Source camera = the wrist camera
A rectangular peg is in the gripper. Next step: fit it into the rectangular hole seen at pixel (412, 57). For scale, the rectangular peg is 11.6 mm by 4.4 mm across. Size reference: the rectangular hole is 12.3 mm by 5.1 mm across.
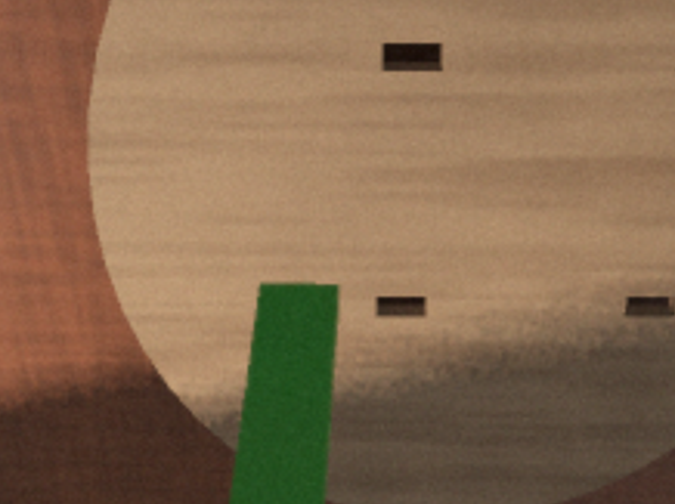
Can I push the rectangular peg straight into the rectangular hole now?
Not yet. Swing the rectangular peg's tail end 3° to the right and 10° toward the viewer, pivoting on its leading end. Shift the rectangular peg 20.8 mm to the right and 4.3 mm toward the viewer. Then push it straight in.
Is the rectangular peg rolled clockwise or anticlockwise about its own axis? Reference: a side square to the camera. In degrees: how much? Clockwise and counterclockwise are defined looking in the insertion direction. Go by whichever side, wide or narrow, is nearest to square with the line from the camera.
Anticlockwise, 7°
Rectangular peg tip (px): (300, 296)
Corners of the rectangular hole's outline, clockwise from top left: (382, 43), (444, 43), (442, 71), (382, 71)
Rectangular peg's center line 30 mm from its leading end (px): (284, 441)
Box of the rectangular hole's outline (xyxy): [382, 43, 444, 71]
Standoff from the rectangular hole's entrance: 90.2 mm
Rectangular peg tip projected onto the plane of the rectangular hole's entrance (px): (312, 87)
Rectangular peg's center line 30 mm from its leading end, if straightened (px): (293, 408)
